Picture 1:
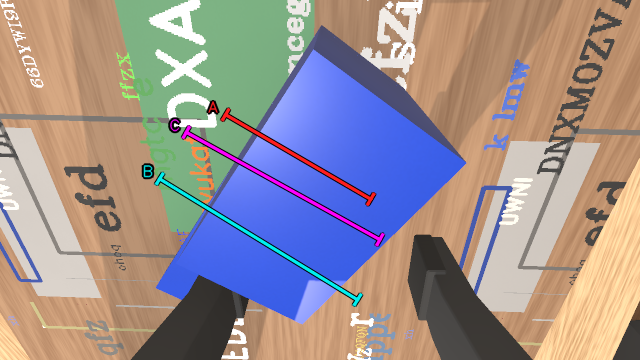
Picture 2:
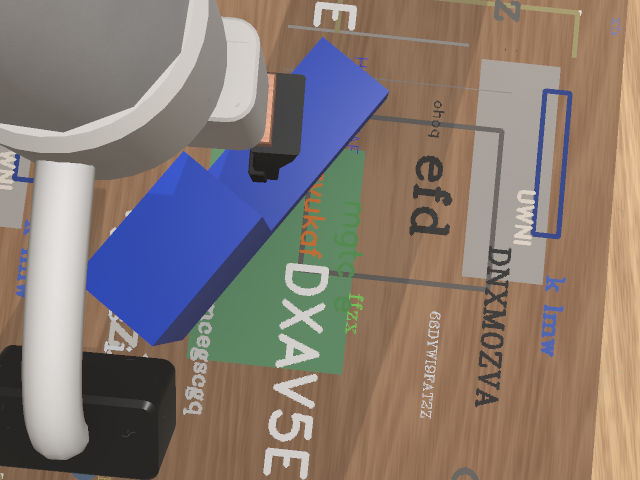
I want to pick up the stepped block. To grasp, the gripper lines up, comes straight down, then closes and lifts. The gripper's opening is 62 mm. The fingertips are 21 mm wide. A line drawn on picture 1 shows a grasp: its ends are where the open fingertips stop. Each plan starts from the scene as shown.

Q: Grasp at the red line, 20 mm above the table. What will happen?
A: It's held firmly, and lifts cleanly.

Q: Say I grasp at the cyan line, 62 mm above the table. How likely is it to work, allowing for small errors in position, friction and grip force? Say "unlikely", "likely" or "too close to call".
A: likely
